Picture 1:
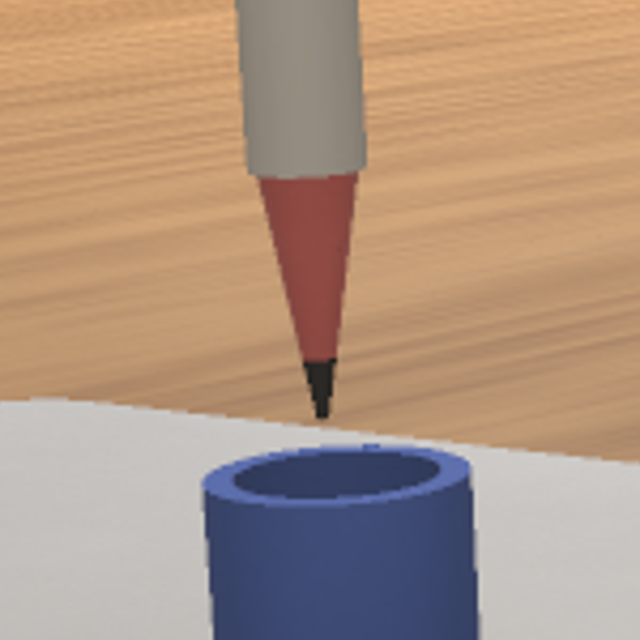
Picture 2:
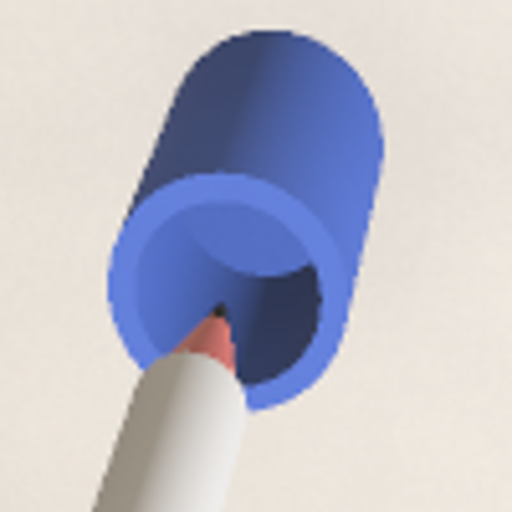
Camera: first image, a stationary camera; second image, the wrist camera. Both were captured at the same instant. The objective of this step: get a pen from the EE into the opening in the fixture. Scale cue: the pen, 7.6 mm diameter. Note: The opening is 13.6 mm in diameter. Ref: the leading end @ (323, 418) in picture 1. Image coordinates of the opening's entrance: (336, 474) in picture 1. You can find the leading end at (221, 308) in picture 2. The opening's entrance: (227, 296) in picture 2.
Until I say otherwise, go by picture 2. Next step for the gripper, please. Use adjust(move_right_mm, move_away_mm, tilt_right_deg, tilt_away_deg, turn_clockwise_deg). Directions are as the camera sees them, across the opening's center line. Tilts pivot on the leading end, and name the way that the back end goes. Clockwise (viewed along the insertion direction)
adjust(0.2, 0.6, 0, 0, 0)
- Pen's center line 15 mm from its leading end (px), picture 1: (308, 183)
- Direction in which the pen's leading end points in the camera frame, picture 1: [0.04, 0.94, 0.33]
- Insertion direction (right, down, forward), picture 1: [0.04, 0.94, 0.33]
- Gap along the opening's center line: 3.7 mm
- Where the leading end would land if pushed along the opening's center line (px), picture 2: (228, 287)
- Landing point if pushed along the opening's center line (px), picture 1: (326, 474)
